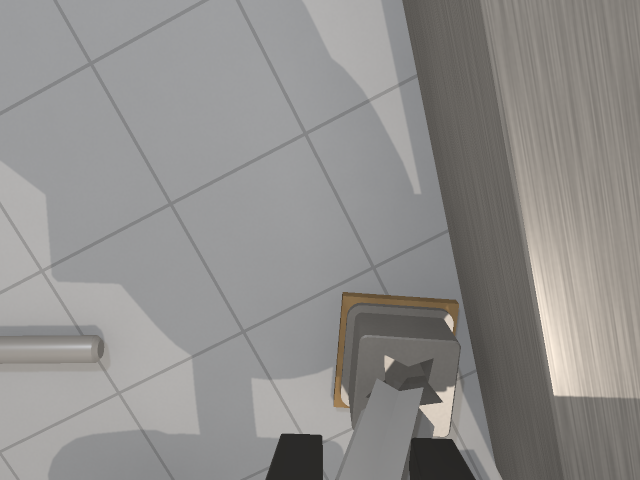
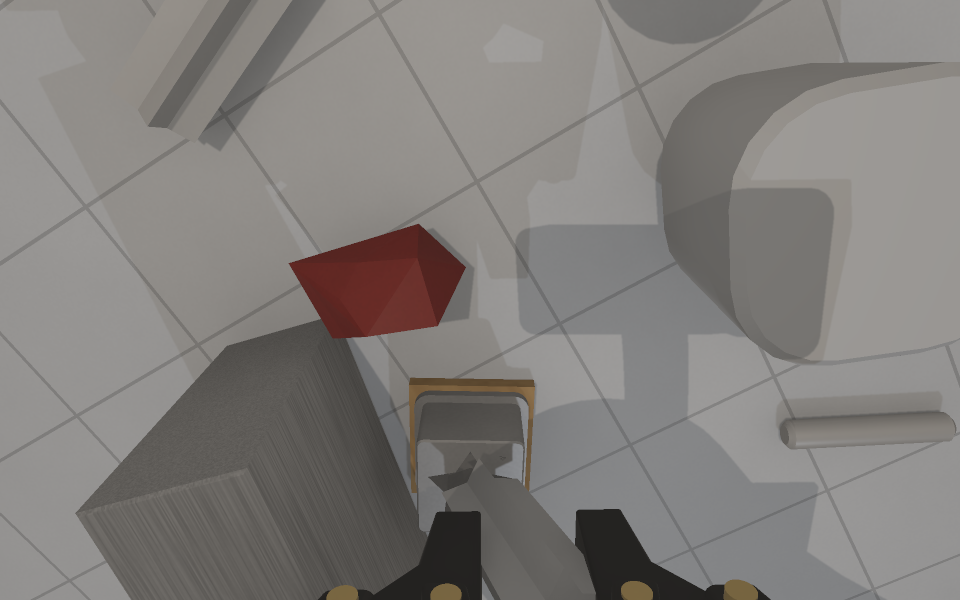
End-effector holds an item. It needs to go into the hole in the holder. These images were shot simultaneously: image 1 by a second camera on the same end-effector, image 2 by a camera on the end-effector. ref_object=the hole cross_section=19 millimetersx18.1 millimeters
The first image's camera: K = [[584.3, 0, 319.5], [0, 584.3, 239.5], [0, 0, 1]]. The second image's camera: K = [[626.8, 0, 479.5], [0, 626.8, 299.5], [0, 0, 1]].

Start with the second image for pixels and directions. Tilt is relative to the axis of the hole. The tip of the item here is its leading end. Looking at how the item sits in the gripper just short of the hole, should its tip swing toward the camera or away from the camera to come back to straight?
Its tip should swing 12° toward the camera.
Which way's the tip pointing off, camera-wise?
Away from the camera.
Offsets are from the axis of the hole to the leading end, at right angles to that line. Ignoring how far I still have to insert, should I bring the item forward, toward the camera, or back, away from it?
I should bring it back.
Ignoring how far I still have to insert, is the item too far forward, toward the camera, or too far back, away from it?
It's too far forward.
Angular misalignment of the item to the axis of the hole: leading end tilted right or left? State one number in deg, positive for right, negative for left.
-17
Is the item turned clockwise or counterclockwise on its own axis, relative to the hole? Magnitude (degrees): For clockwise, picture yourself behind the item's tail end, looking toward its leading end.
counterclockwise, 2°
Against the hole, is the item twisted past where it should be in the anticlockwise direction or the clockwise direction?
anticlockwise
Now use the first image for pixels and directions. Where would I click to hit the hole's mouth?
(405,387)
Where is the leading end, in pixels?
(398,408)
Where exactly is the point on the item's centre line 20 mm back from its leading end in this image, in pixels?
(379,471)
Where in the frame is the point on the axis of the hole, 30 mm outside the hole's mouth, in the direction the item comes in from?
(429,458)
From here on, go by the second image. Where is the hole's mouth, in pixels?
(469,488)
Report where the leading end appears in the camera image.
(480,497)
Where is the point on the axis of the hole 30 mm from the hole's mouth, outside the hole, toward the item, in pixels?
(467,592)
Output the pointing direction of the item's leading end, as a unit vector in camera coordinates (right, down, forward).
[-0.30, -0.14, 0.95]
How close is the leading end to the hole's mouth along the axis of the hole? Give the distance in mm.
6.1 mm
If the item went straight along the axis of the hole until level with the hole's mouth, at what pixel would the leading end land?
(480,480)
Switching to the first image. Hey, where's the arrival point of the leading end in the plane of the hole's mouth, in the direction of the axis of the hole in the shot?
(394,396)
